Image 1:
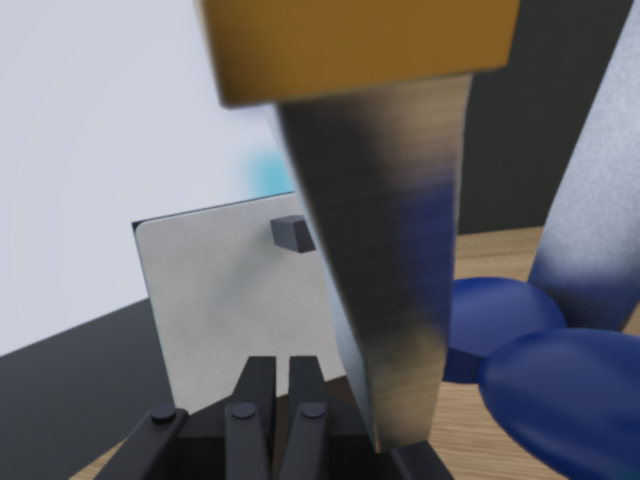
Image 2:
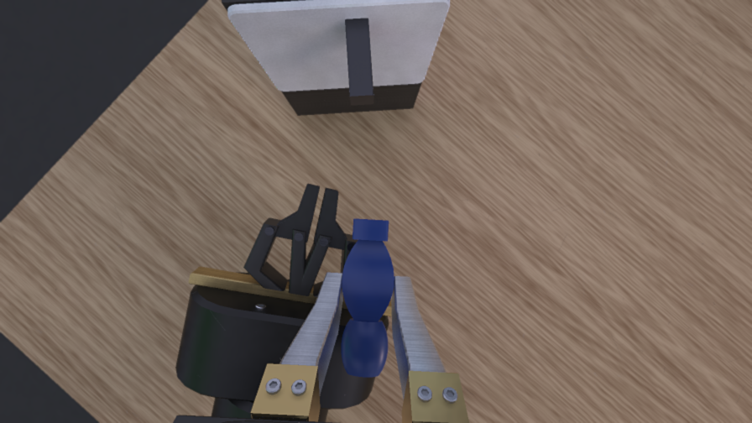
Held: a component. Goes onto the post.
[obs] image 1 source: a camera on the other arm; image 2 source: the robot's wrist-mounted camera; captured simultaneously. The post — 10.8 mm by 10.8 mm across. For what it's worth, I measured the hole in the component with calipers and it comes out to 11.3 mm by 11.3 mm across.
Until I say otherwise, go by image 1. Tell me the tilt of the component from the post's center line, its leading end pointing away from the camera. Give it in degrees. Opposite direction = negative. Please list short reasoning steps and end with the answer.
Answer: If it were straight, the component would be seen about 29° from end-on
It's seen about 23° from end-on
Its rear end leans 29 - 23 = 6° nearer to the camera, so its leading end points further from the camera
Final answer: +6

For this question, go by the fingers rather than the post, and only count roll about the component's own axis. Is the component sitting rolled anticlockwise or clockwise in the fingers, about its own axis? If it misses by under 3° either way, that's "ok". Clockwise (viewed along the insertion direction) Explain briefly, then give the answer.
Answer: Across its leading end, its midline runs from x=389, y=253 to x=403, y=324
Square in the fingers, that would run from x=390, y=253 to x=402, y=324
So it's rolled about 2° anticlockwise
Final answer: ok

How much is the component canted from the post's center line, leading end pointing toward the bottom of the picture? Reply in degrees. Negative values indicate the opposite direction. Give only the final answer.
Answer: -3

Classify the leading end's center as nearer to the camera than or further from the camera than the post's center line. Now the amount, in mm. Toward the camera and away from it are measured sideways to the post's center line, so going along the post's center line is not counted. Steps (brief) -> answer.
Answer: Image 1: leading end at x=396, y=289, post at x=311, y=234
Image 2: leading end at x=371, y=220, post at x=362, y=100
Let g be the gap along the axis, d the offset away from image 1's camera, and s the offset downward in image 1
s ≈ 8.2 mm
In image 1 it looks 20.8 mm out along the axis: 0.3 g + 0.95 d - 0.08 s = 20.8
In image 2 it looks 54.8 mm out along the axis: 0.93 g + 0.16 d + 0.33 s = 54.8
Solving: g = 55.1 mm, d = 5.2 mm
Final answer: Further, 5.2 mm
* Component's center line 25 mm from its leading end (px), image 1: x=448, y=316
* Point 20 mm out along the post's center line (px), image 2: x=364, y=143
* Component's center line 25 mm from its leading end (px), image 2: x=368, y=272
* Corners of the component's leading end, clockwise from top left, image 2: x=353, y=218, x=389, y=220, x=388, y=221, x=356, y=219
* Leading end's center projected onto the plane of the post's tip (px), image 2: x=364, y=107
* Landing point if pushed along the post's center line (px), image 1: x=319, y=262
